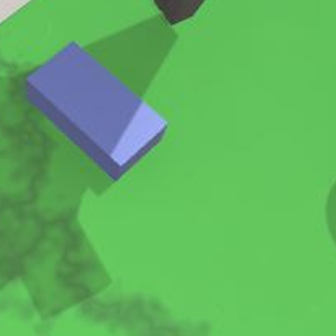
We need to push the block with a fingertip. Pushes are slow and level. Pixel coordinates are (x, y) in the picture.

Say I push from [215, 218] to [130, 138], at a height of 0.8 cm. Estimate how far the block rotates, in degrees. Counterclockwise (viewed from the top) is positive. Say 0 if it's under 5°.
0
